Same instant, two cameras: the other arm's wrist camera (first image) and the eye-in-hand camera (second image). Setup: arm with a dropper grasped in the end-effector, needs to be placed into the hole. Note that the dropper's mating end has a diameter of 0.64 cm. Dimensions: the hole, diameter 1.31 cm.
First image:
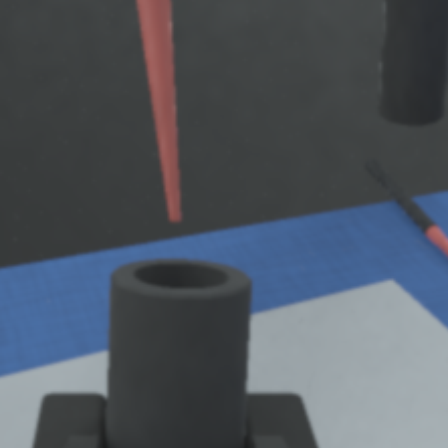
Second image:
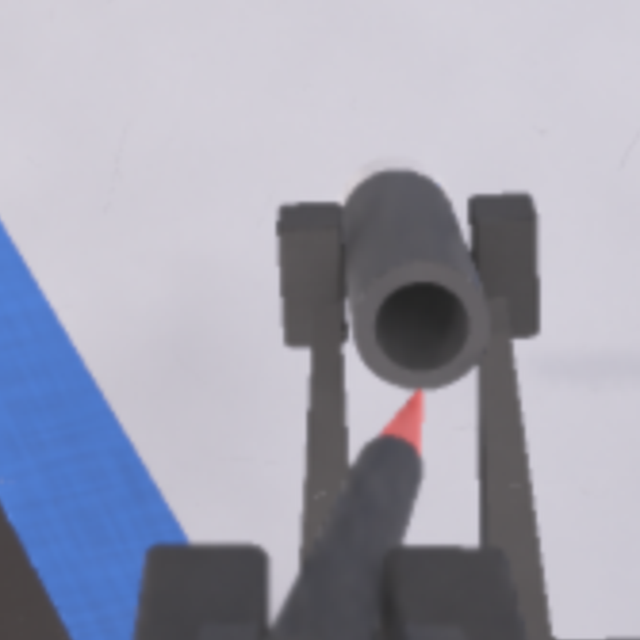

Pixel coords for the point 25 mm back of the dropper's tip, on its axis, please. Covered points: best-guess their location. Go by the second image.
x=406, y=426
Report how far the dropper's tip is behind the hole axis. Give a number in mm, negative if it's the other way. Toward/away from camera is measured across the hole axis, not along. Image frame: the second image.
6.2
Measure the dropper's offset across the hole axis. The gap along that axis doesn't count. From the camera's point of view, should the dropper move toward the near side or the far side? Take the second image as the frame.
Toward the near side.
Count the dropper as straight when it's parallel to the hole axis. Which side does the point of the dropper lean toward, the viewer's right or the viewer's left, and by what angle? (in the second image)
The viewer's right, 5°
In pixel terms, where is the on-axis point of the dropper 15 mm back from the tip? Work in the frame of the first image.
x=163, y=103
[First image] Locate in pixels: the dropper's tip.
x=175, y=220
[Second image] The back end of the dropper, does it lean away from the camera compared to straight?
No
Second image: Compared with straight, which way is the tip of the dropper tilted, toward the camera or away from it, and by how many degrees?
Away from the camera, 14°
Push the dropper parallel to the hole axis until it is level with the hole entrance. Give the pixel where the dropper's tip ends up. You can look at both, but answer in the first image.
x=172, y=288
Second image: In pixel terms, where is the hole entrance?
x=421, y=326
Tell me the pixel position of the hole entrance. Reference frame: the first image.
x=181, y=275
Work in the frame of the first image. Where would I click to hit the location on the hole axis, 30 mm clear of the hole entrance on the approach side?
x=189, y=50
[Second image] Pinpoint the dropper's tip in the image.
x=418, y=394
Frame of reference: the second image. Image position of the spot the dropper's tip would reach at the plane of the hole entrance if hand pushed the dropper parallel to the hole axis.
x=414, y=371
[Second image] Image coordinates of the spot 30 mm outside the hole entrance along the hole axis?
x=440, y=406
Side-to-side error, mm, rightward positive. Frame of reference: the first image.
-1.0 mm
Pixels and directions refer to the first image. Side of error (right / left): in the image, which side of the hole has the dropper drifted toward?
Left
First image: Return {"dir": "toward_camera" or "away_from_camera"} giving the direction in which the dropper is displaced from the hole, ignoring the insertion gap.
{"dir": "toward_camera"}
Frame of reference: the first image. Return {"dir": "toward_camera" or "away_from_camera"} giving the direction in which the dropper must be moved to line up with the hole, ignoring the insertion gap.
{"dir": "away_from_camera"}
